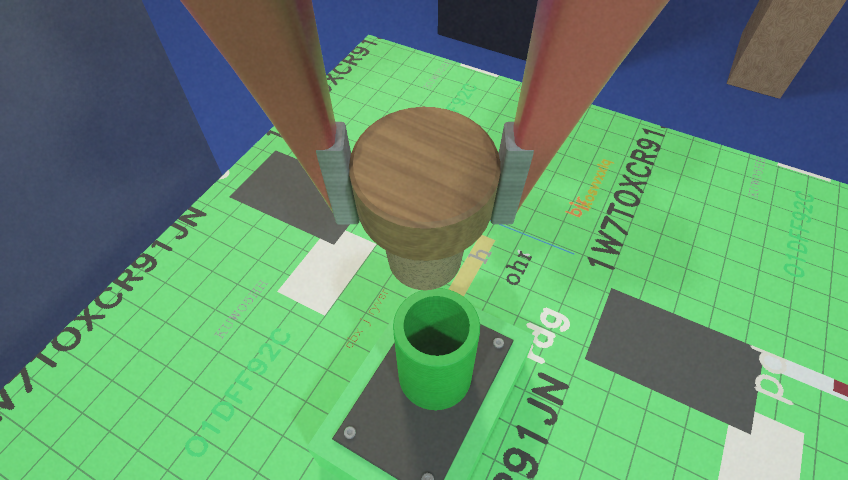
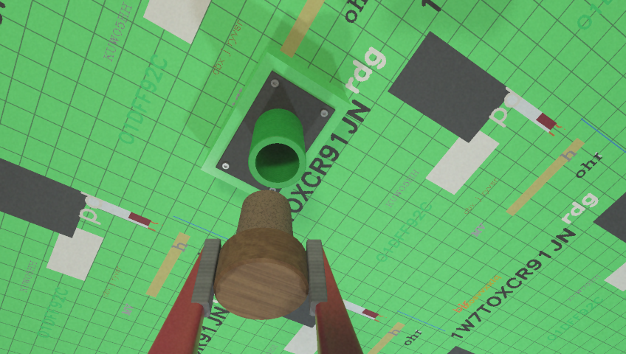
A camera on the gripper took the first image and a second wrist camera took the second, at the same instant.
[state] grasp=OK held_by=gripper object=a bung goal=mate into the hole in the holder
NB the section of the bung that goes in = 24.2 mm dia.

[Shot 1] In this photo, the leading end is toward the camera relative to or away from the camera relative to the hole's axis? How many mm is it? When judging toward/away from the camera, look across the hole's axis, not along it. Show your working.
Shot 1: leading end at (424, 256), hole at (436, 324)
Shot 2: leading end at (266, 209), hole at (277, 163)
Let g be the gap along the axis, d the offset away from shot 1's camera, and s the offset to the right in shot 1
s ≈ -4.2 mm
In shot 1 it looks 20.1 mm out along the axis: 0.46 g + 0.89 d + 0.02 s = 20.1
In shot 2 it looks 21.0 mm out along the axis: 0.44 g - 0.9 d = 21.0
Solving: g = 45.7 mm, d = -1.0 mm
Answer: 1.0 mm toward
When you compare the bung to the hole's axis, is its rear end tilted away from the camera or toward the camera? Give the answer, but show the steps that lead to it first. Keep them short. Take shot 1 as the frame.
If it were straight, the bung would be seen about 35° from end-on
It's seen about 27° from end-on
Its rear end leans 35 - 27 = 8° toward the camera, so its leading end points away from the camera
Answer: Toward
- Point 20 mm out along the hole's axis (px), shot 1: (437, 297)
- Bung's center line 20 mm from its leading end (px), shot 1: (424, 221)
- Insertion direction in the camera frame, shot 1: [0.00, 0.59, 0.81]
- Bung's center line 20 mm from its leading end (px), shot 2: (264, 240)
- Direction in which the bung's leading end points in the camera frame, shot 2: [-0.06, -0.58, 0.81]
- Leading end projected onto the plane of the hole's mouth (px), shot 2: (269, 164)
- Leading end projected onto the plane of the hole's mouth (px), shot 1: (425, 326)
